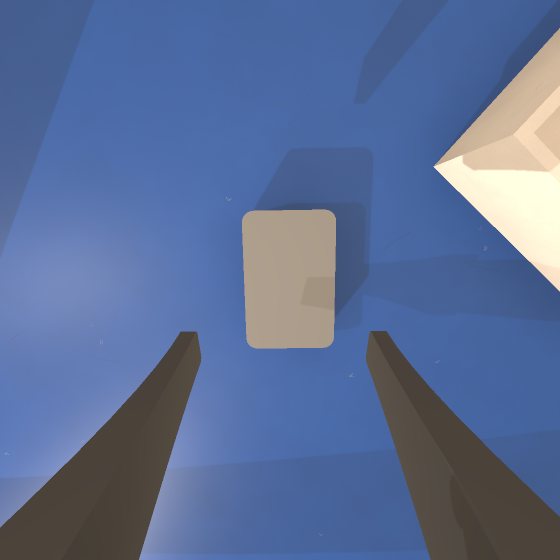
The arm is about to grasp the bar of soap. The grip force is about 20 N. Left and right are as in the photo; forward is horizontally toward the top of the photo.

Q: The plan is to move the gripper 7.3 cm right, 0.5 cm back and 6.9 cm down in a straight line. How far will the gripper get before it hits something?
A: About 8.1 cm
